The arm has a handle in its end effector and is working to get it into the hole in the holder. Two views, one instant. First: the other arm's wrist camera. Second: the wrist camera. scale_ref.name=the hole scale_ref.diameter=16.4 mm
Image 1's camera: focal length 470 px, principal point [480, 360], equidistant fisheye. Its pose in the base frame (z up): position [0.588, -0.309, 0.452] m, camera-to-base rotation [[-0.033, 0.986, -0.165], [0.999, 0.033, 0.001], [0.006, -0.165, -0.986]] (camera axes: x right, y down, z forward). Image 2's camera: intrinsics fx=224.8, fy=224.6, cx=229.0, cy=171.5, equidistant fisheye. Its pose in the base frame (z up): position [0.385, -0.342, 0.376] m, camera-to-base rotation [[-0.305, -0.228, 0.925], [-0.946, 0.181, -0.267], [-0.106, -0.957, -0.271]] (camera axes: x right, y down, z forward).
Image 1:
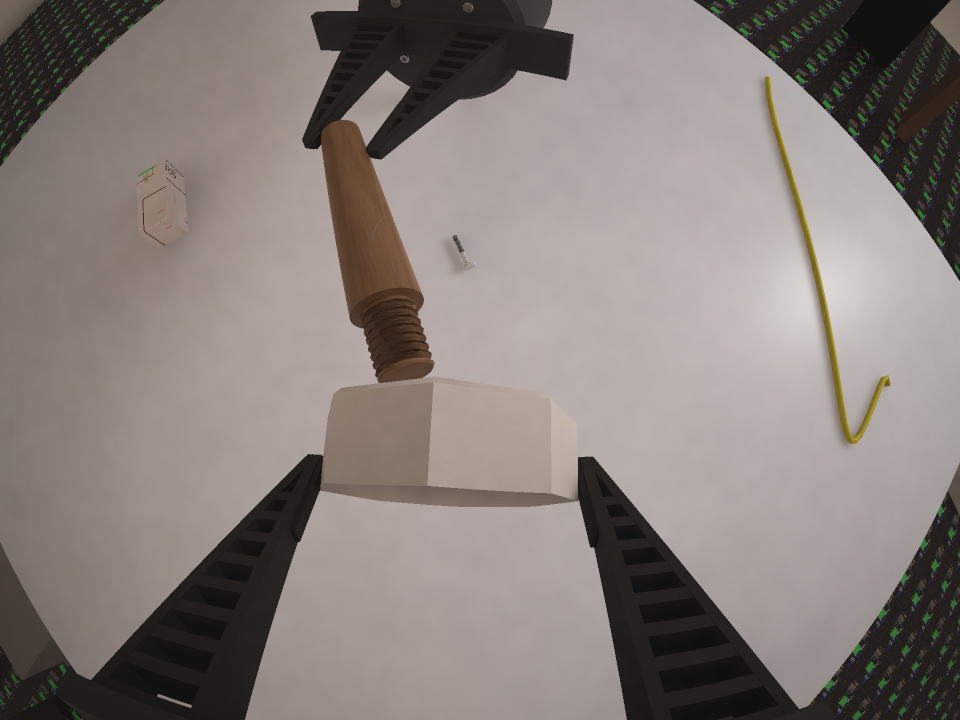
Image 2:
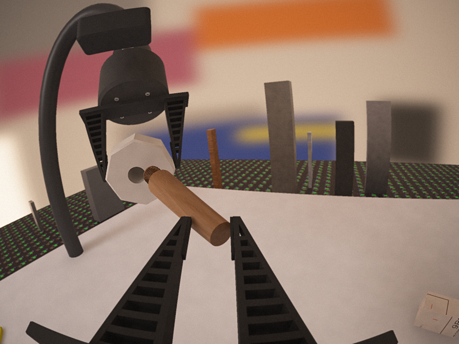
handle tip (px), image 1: [406, 374]
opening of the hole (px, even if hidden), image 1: [459, 416]
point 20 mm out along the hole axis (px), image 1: [463, 344]
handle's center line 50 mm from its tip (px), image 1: [364, 227]
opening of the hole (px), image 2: [136, 175]
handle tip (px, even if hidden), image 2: [151, 174]
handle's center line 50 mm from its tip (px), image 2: [179, 198]
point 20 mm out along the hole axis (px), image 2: [135, 185]
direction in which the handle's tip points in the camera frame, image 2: [-0.64, -0.32, 0.70]
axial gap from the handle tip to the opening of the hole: 9.8 mm
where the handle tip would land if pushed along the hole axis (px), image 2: [151, 169]
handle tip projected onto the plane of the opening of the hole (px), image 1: [403, 411]

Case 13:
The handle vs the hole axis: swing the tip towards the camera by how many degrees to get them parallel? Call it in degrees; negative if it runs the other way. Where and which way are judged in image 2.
6

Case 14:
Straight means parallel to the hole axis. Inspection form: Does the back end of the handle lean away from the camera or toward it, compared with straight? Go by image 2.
The back end leans 6° toward the camera.

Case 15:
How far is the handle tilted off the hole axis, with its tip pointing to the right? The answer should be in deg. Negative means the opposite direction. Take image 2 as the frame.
-20

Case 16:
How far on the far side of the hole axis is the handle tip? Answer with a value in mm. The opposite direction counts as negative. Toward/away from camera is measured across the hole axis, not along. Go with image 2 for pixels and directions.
-6.1

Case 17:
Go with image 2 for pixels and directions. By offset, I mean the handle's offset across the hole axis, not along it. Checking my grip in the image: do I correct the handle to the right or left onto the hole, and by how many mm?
Left, 13.1 mm

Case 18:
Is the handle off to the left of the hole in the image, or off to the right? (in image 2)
It's off to the right.
